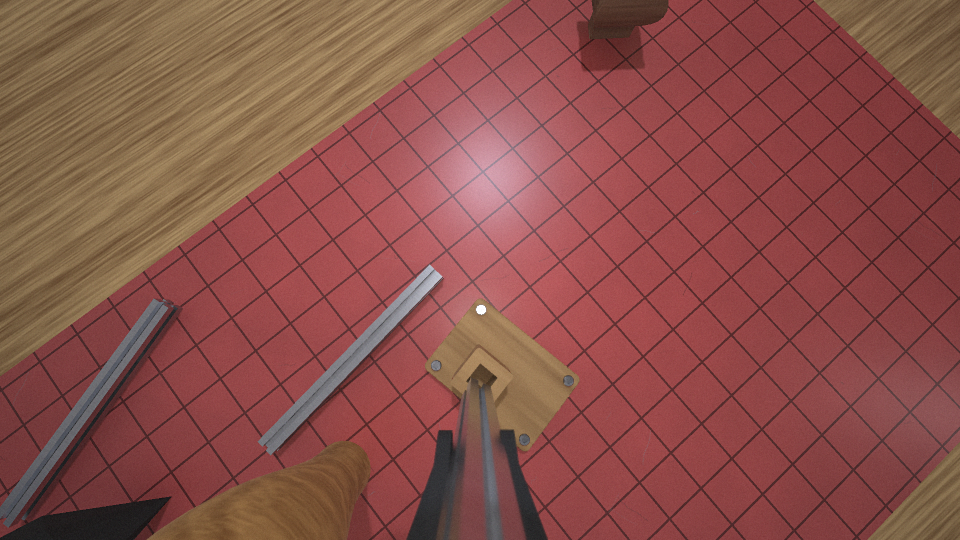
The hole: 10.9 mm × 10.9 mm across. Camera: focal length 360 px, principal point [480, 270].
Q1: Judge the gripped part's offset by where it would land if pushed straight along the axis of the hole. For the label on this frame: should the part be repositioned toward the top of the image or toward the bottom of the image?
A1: Top

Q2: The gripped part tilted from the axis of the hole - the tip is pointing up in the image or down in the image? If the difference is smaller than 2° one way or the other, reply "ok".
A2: ok

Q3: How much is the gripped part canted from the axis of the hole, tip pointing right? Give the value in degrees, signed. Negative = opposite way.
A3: 0

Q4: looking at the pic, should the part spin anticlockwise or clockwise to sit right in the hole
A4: clockwise

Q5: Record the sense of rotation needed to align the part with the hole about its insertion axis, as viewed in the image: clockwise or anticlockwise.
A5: clockwise

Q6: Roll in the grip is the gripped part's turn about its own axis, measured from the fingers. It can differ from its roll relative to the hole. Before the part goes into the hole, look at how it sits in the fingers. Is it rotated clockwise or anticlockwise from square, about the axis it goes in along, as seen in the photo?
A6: It's rotated clockwise from square.
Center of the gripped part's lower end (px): [476, 392]
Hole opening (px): [481, 379]
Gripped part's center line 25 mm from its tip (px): [476, 405]
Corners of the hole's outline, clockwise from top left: [480, 363], [497, 377], [483, 396], [465, 381]
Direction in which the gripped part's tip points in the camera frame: [-0.01, 0.14, 0.99]

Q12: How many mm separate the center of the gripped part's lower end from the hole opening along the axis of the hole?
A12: Unclear when looking along the axis: roughly 0 to 16 mm. A side view would help.
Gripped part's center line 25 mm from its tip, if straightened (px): [476, 404]
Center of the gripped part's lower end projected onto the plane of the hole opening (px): [476, 388]
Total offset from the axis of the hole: 5 mm
